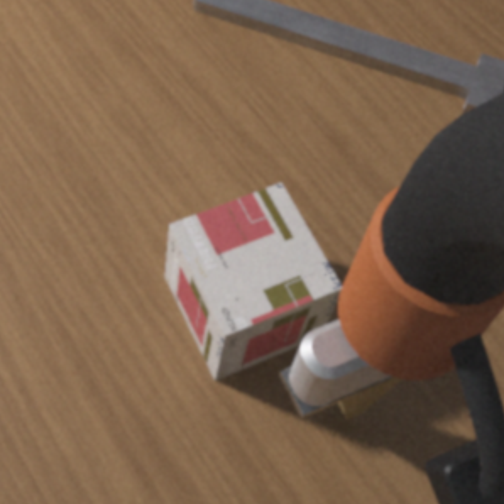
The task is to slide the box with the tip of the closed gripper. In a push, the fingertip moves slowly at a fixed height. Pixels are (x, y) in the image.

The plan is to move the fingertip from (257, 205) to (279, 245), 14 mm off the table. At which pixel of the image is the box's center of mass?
(248, 282)

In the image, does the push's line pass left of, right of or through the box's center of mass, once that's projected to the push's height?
Right of it

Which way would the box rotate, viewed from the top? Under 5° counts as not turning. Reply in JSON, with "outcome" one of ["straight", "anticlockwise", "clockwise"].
{"outcome": "clockwise"}
